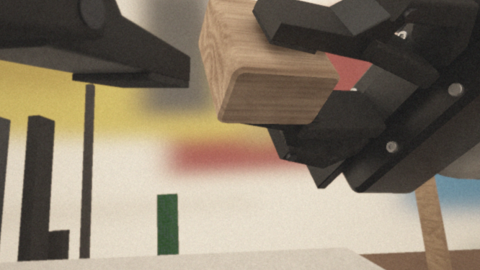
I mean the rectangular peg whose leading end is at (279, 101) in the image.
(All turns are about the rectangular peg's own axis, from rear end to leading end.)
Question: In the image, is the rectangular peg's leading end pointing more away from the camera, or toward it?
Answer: Toward
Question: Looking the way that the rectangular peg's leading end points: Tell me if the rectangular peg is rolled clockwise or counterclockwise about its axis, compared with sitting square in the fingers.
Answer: Clockwise
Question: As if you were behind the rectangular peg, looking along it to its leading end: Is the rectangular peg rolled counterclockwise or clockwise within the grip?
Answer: Clockwise
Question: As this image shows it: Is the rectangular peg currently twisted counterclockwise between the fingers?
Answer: Yes
